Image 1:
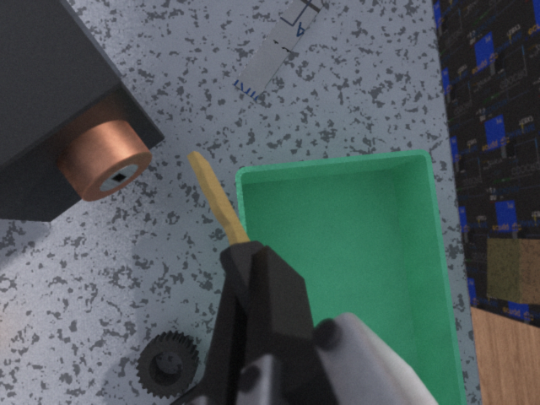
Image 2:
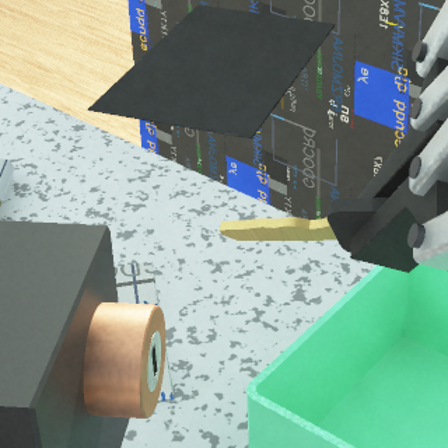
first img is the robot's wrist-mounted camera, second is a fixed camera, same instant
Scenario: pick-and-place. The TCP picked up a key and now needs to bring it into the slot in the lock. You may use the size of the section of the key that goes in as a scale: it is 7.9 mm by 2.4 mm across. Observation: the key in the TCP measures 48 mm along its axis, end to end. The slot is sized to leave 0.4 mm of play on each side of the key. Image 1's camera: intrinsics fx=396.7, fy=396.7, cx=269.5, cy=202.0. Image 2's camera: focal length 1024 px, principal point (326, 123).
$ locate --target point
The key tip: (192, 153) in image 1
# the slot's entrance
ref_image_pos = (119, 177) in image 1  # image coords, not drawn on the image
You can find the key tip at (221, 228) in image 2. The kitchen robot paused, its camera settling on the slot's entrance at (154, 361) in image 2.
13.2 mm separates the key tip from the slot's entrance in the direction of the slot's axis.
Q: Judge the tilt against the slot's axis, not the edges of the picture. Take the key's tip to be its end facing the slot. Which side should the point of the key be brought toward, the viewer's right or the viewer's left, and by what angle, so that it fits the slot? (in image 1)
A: The viewer's left, 11°
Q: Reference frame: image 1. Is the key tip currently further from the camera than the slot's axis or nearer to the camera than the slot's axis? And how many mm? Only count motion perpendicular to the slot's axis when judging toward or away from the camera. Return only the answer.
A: nearer, 23.9 mm
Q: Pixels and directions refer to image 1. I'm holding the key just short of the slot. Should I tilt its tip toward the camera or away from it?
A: Toward the camera.
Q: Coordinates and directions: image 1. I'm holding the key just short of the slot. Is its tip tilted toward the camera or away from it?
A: Away from the camera.
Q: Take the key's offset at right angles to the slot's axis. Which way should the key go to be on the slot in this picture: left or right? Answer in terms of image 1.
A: left
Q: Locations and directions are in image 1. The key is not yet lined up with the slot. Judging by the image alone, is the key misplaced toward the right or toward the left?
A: Toward the right
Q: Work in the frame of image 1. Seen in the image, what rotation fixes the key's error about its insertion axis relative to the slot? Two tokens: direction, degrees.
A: clockwise 25
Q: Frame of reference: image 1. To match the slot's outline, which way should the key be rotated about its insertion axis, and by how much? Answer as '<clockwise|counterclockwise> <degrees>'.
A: clockwise 25
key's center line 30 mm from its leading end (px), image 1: (242, 250)
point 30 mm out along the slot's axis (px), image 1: (175, 251)
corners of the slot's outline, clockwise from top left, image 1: (110, 179), (119, 172), (127, 176), (119, 182)
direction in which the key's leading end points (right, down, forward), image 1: [-0.47, -0.85, 0.23]
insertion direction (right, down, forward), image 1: [-0.61, -0.79, 0.02]
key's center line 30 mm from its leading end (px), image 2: (341, 227)
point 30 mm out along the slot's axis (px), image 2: (282, 368)
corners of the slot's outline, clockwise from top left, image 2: (154, 342), (157, 370), (154, 380), (151, 352)
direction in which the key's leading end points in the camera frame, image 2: [-0.95, 0.04, 0.29]
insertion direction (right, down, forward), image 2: [-1.00, -0.04, 0.05]
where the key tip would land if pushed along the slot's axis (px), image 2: (167, 225)
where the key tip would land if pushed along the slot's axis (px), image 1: (163, 116)
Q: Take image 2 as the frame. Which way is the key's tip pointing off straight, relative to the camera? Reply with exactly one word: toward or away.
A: away
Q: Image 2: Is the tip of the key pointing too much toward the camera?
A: No
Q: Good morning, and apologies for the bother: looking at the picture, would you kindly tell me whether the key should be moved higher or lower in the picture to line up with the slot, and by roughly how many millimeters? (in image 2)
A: Lower, by 31.8 mm
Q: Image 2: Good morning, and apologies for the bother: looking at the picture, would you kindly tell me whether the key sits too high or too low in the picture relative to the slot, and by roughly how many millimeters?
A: Too high, by 31.8 mm
